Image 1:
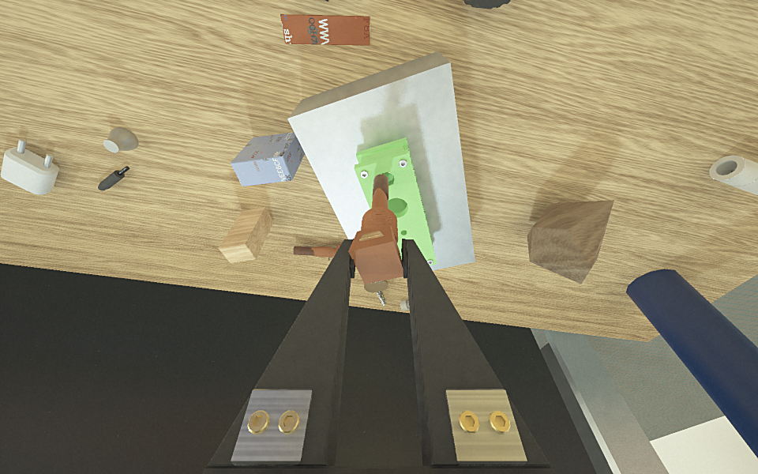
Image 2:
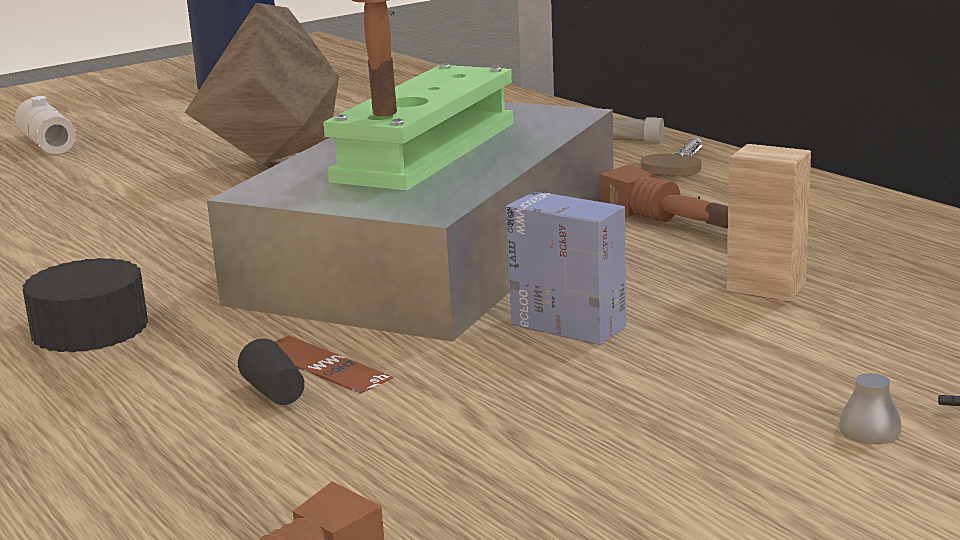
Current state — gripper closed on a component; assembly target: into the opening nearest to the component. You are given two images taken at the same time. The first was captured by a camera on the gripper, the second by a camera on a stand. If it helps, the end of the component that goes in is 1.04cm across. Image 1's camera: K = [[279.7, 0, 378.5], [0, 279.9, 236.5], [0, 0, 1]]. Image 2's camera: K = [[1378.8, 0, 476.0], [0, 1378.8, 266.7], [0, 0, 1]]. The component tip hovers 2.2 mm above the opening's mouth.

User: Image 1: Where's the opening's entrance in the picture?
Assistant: [386, 179]
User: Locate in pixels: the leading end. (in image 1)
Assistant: [381, 180]
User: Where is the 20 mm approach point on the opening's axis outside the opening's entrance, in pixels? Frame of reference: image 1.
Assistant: [387, 195]
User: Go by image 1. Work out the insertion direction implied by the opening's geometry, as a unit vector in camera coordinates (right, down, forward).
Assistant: [0.00, -0.65, 0.76]
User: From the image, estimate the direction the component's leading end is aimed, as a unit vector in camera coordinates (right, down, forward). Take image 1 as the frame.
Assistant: [0.02, -0.62, 0.78]
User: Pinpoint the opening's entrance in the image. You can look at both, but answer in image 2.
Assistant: [380, 116]
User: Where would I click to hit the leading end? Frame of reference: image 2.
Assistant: [384, 112]
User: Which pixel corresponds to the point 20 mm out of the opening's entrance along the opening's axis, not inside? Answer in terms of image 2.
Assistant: [376, 70]
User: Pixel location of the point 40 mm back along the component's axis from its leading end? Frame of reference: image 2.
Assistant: [376, 19]
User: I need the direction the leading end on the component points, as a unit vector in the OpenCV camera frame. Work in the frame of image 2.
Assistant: [0.06, 0.91, 0.40]
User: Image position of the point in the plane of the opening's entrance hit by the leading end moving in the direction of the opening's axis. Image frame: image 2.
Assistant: [385, 118]
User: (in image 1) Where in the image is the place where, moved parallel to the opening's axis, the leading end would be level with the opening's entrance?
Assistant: [381, 179]
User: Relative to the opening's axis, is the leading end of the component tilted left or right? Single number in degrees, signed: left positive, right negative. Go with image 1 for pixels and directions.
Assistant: -1
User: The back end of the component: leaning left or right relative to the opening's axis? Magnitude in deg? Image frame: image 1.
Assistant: left, 1°
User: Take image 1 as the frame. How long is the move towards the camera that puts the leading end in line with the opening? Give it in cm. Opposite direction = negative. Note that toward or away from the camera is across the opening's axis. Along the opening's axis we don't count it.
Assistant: -0.08
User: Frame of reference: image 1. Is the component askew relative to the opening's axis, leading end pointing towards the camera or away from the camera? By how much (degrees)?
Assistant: away, 2°
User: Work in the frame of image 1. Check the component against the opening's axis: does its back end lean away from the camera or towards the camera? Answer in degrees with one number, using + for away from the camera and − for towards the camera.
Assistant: -2
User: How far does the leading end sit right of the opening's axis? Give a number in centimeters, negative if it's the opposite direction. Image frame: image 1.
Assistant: -0.39
